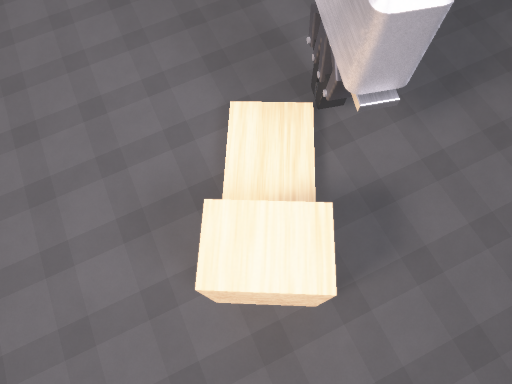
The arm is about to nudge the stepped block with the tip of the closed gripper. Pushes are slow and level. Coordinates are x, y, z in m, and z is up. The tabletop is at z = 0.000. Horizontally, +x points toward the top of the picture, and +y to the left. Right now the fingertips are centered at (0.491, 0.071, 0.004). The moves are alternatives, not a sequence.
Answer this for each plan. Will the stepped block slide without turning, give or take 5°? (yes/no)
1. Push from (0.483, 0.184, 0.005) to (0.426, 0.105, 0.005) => no
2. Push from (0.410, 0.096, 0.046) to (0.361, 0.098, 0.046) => no
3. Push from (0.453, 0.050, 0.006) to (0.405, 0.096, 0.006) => no
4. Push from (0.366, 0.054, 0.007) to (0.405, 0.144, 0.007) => no
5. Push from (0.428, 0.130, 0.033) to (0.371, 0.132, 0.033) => no
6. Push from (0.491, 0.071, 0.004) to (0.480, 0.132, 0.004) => no
